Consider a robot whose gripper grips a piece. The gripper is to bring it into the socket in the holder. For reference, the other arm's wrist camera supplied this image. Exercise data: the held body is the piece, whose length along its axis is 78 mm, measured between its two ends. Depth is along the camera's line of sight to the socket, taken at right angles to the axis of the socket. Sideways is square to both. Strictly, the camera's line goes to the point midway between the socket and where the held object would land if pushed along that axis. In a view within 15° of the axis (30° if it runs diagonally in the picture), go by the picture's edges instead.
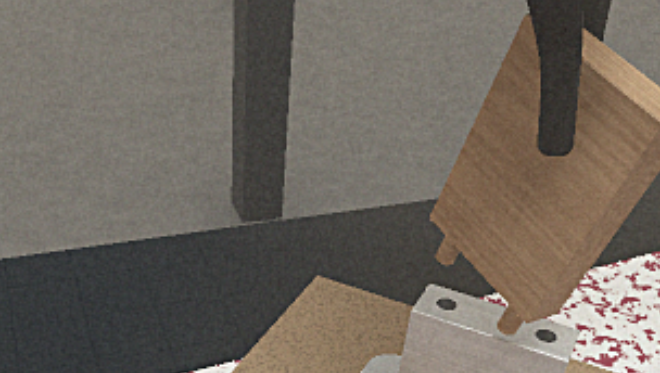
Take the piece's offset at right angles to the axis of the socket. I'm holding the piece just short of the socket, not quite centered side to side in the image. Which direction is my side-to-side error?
Leftward.
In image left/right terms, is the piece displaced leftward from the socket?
Yes
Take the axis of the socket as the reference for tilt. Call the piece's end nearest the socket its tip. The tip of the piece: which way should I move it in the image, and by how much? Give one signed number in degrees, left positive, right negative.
-12.3°
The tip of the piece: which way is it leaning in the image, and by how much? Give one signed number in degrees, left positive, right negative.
12.3°
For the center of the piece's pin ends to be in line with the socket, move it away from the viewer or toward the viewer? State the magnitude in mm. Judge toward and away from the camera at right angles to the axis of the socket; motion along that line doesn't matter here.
Toward, 2 mm
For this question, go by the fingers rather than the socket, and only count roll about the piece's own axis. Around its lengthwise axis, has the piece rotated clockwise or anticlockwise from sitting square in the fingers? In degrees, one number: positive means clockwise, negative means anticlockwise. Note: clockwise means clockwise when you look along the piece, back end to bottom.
31.2
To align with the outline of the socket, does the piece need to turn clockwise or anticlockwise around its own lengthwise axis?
Anticlockwise
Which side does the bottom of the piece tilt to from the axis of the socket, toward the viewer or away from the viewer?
Away
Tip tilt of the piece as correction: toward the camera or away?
As correction, the tip should be tilted 4.3° toward the camera.
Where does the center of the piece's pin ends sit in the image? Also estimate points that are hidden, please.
(473, 293)
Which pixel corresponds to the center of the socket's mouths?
(495, 319)
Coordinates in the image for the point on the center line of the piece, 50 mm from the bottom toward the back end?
(550, 160)
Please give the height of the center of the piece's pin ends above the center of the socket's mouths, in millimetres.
7 mm
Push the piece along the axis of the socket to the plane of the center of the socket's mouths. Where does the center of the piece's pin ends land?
(469, 310)
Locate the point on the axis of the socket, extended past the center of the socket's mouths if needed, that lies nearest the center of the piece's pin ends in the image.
(500, 302)
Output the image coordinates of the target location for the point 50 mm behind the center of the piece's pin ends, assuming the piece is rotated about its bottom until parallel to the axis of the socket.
(513, 143)
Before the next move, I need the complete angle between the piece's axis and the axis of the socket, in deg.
13.0°
